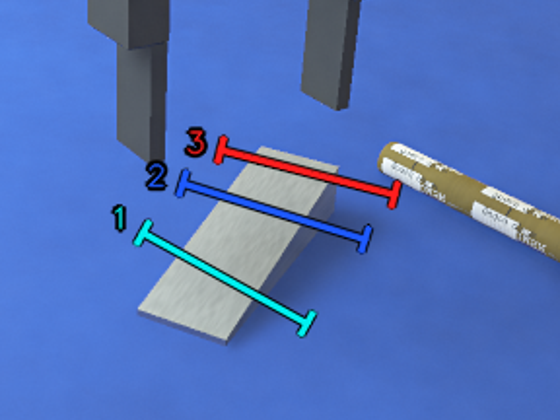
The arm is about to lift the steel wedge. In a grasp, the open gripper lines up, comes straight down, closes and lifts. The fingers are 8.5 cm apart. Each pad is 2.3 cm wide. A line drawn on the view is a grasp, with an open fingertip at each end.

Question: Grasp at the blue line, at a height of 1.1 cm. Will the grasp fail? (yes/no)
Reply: no
